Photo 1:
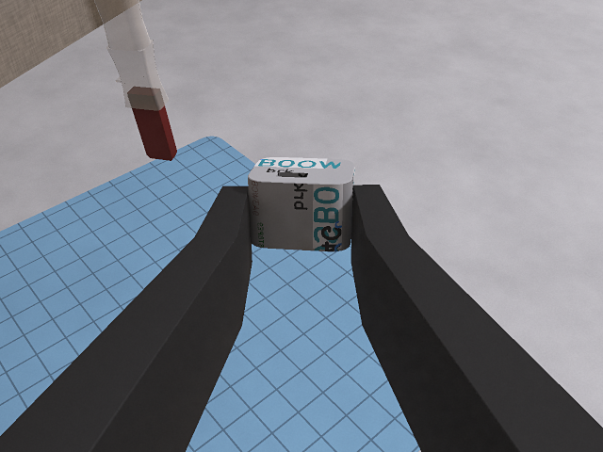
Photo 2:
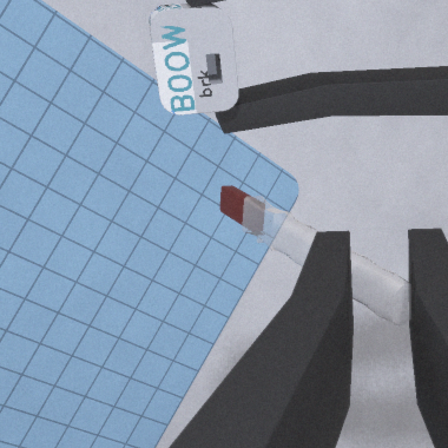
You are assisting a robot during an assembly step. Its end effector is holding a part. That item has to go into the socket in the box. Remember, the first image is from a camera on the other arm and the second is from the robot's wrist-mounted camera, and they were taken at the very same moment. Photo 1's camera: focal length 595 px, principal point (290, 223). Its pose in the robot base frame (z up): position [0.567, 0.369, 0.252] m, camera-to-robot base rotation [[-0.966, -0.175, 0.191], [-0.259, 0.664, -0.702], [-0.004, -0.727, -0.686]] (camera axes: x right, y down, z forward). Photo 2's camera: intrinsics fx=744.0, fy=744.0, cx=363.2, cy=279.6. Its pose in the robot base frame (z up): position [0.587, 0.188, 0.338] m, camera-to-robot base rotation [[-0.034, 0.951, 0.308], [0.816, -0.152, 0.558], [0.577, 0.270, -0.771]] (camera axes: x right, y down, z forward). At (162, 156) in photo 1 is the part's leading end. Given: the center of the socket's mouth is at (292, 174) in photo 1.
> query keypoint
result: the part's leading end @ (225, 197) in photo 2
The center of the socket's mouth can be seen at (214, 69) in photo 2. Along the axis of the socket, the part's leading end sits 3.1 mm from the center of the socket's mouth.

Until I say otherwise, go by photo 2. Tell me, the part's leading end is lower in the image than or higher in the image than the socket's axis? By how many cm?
3.1 cm lower

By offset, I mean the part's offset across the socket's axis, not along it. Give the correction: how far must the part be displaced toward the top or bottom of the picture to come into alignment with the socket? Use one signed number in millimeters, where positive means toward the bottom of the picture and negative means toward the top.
-31 mm

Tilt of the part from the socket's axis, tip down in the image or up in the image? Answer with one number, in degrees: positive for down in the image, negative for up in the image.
-1.0

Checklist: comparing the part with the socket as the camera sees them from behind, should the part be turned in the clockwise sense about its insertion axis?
No

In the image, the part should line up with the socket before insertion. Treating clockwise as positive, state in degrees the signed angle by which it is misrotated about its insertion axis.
+10.1°

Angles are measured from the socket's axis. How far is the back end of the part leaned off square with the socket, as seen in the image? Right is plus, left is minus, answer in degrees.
20.1°

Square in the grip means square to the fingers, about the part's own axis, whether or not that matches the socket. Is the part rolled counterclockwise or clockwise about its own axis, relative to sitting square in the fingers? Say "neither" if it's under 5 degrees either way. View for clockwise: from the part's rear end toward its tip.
Clockwise
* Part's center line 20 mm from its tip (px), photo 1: (140, 81)
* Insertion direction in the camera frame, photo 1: [0.01, 0.92, 0.40]
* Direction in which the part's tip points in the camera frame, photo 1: [0.09, 0.73, 0.68]
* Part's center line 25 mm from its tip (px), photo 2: (274, 227)
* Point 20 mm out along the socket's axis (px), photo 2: (223, 82)
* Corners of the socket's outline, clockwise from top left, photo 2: (205, 54), (219, 53), (222, 83), (209, 84)
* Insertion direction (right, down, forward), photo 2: [-0.27, -0.40, 0.88]
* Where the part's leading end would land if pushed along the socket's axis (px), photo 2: (223, 194)
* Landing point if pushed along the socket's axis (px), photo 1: (164, 168)

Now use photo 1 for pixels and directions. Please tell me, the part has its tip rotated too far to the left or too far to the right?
Too far to the right.

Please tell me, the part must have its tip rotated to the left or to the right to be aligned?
To the left.
